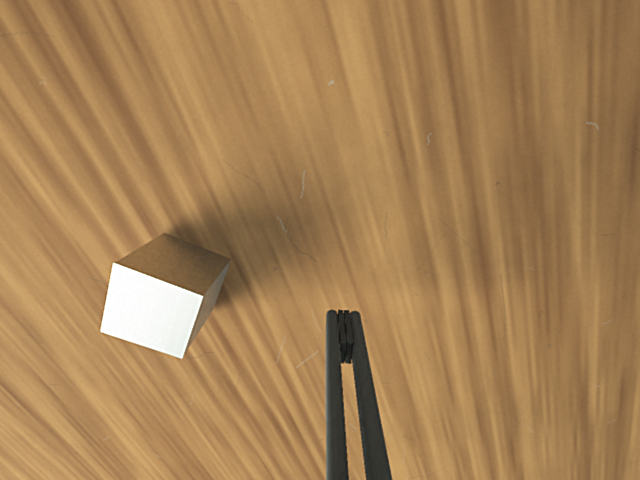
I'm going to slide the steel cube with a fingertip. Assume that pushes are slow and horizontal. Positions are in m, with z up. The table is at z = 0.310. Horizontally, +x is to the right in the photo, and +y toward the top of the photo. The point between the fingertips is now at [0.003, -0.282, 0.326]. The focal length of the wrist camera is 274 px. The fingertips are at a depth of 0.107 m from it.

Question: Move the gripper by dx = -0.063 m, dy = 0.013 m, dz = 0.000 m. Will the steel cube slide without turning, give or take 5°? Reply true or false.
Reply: false

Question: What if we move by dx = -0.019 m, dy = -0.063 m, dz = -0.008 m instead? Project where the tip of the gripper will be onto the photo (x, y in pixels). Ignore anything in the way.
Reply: [299, 412]
